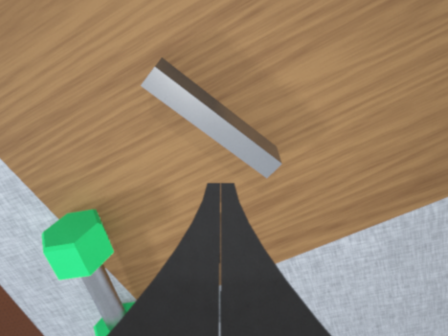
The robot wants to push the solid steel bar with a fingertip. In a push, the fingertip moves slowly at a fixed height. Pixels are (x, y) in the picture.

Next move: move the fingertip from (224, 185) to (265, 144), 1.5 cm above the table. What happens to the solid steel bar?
It slides, and turns counterclockwise by about 20° (seen from above).
